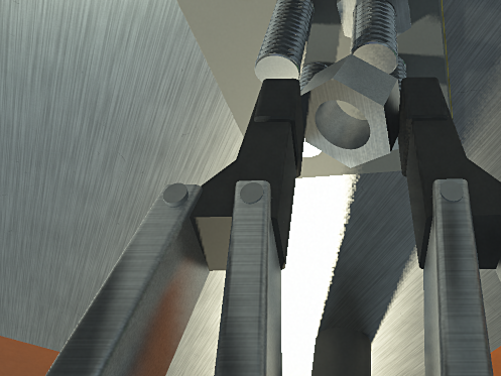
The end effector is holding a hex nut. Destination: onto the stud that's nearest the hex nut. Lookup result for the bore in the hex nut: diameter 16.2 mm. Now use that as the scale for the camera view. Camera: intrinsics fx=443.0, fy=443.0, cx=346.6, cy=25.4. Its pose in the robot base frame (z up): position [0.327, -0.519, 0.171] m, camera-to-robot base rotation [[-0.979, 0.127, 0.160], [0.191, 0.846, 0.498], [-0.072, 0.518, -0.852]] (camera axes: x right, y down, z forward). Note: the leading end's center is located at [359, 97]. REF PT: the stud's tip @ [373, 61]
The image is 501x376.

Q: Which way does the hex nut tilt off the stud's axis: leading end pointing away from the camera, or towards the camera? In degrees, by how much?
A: 8.3° away
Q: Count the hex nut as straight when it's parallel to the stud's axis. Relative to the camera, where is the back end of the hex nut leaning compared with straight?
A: Toward the camera
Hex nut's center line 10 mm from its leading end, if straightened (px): [357, 122]
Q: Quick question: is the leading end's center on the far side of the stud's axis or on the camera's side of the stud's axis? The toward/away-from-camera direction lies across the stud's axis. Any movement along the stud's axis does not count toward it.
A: Far side
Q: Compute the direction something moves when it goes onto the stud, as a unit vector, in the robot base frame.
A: [0.00, -0.07, -1.00]
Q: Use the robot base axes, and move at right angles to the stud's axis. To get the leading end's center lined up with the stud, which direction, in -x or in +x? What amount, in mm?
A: 4.3 mm -x
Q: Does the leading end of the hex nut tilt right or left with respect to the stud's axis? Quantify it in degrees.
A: 18.1° right
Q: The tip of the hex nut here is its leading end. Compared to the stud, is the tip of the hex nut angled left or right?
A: Right.
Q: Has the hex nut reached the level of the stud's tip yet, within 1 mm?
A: No
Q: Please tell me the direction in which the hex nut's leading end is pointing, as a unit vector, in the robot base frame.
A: [-0.28, 0.13, -0.95]
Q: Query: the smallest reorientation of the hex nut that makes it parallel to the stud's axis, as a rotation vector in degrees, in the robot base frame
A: [-11, -16, 1]
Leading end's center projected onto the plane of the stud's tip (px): [360, 64]
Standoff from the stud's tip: 15.3 mm
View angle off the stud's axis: 39.8°
